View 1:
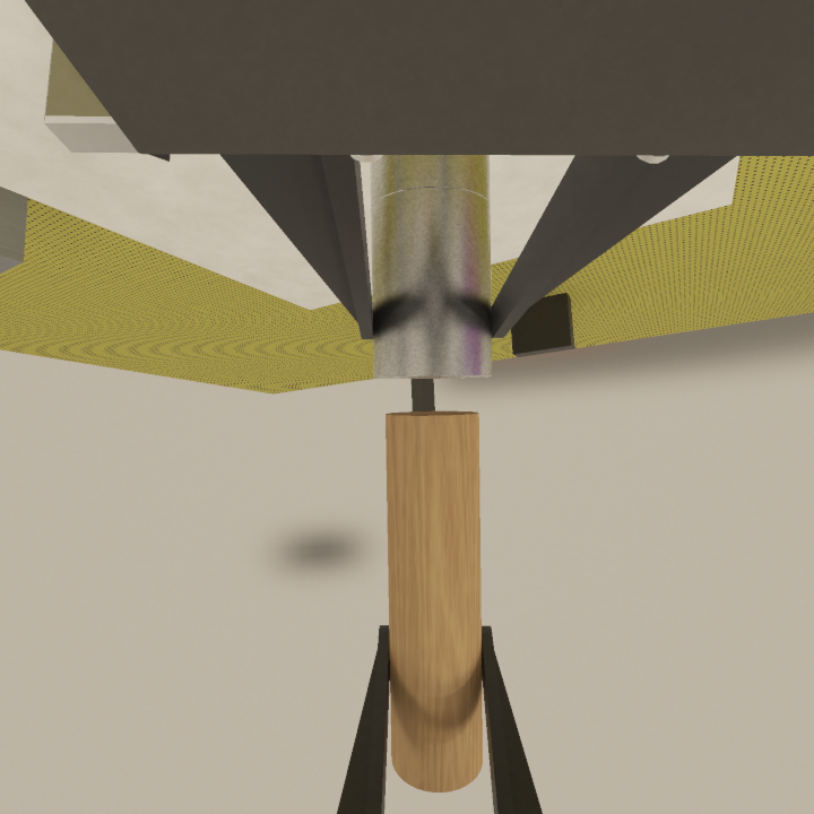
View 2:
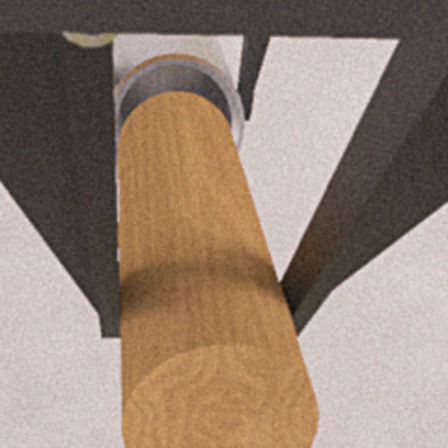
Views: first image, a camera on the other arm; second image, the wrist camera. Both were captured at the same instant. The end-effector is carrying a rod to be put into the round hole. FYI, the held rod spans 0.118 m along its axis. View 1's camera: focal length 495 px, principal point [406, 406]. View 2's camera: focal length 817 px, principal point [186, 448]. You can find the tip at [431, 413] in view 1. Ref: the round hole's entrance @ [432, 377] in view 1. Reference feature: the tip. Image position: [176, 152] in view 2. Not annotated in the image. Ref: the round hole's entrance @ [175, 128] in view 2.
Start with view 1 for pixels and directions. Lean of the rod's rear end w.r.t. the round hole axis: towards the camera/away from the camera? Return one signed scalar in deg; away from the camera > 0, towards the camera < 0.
0
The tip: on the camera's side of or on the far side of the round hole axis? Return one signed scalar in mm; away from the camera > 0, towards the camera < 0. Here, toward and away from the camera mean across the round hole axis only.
+2.3
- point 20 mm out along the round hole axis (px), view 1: [433, 437]
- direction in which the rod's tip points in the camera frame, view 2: [-0.07, -0.64, 0.76]
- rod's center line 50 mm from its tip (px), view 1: [434, 560]
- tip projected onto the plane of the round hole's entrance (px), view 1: [431, 377]
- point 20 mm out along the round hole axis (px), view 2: [179, 155]
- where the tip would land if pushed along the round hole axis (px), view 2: [173, 136]
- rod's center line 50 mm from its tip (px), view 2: [189, 236]
